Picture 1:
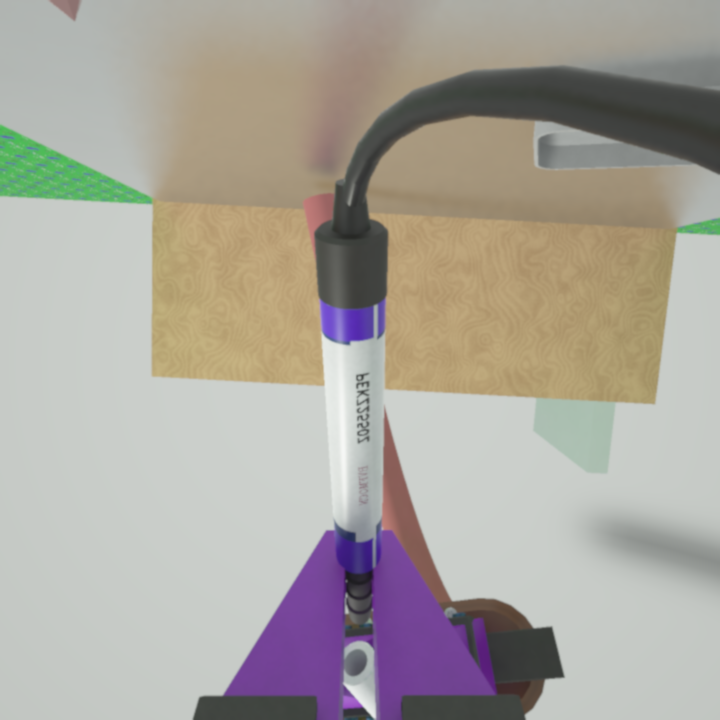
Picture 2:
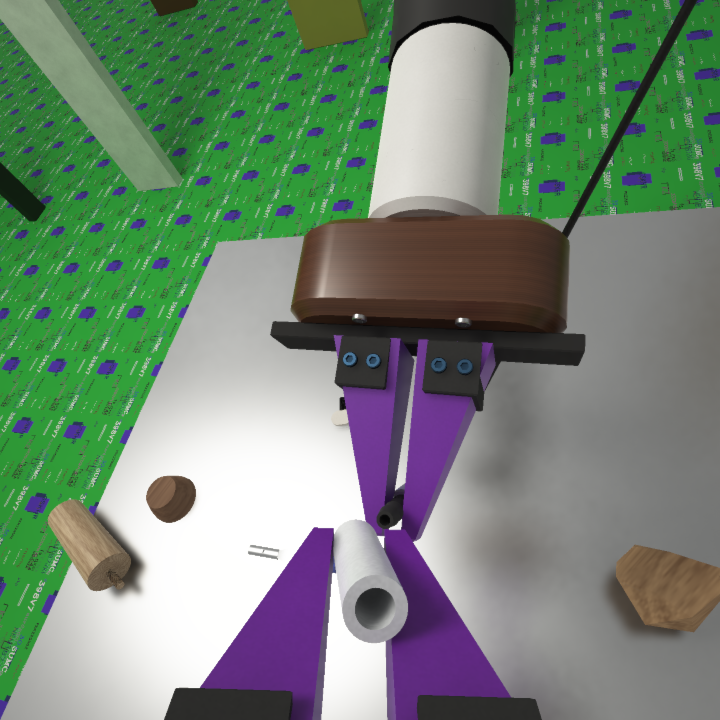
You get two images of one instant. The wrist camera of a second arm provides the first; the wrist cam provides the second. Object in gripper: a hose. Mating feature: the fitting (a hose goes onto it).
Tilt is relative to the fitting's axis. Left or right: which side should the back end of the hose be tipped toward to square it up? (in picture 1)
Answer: Left

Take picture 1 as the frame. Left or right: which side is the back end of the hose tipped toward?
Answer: Right

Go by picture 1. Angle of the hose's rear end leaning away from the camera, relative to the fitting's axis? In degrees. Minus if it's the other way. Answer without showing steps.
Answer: -2

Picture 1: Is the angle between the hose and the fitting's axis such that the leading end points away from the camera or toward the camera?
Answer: Away
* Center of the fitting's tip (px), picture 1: [360, 614]
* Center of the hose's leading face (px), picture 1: [355, 662]
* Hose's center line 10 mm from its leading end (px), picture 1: [369, 679]
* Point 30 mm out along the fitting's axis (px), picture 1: [361, 674]
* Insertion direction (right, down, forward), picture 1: [-0.01, -0.83, -0.56]
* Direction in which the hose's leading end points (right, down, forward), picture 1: [-0.39, -0.78, -0.49]
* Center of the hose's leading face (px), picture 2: [354, 542]
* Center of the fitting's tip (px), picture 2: [384, 520]
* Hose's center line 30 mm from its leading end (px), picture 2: [369, 588]
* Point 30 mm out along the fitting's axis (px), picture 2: [353, 549]
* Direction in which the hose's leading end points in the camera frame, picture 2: [-0.10, 0.07, 0.99]
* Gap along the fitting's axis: 23.9 mm
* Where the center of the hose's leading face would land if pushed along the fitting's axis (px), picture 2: [379, 520]
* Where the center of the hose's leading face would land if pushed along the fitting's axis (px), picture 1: [353, 613]
